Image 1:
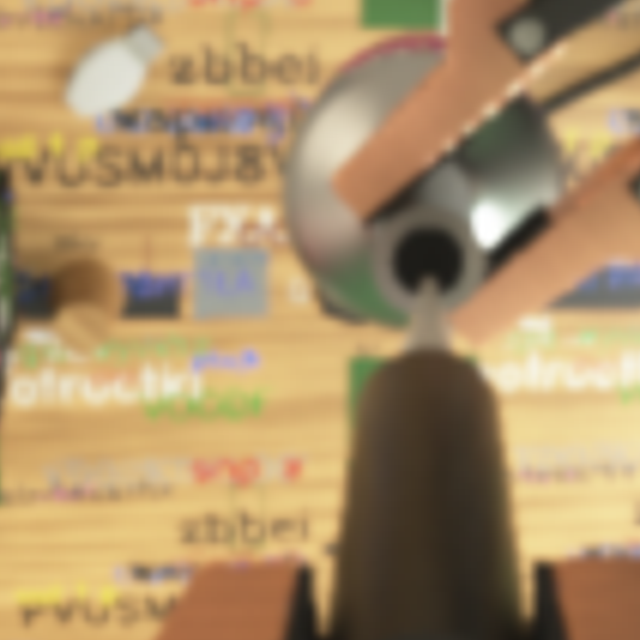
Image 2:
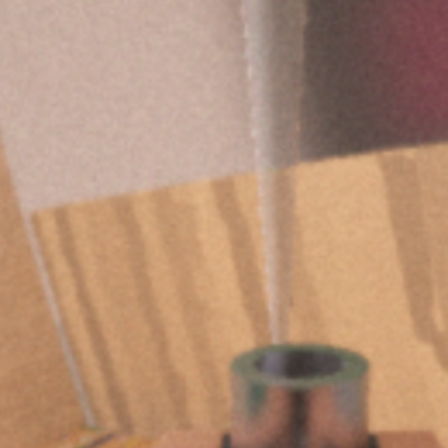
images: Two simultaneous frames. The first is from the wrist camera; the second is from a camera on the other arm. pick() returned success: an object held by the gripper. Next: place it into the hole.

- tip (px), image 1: [428, 285]
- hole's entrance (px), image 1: [428, 262]
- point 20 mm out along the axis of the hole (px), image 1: [430, 293]
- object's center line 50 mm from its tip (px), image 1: [428, 400]
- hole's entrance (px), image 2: [299, 363]
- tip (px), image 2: [280, 342]
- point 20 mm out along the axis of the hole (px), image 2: [299, 176]
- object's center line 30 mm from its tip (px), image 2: [274, 61]
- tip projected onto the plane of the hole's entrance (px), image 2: [280, 358]
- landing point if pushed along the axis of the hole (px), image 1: [428, 282]

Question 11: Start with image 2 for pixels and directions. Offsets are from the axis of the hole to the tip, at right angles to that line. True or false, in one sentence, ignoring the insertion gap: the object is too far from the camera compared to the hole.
True, it is too far from the camera.

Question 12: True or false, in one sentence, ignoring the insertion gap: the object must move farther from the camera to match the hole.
False, it must not move farther from the camera.

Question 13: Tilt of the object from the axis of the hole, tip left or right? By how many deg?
right, 1.0°

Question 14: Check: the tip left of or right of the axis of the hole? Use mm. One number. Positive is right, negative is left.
-2.1

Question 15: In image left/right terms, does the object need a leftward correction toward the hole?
No

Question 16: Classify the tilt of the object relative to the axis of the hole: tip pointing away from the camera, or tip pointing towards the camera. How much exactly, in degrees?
towards, 1.8°

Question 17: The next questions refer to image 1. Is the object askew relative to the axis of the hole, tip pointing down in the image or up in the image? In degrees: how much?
up, 1.9°

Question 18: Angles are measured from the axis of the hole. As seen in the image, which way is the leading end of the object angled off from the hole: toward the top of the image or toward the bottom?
top
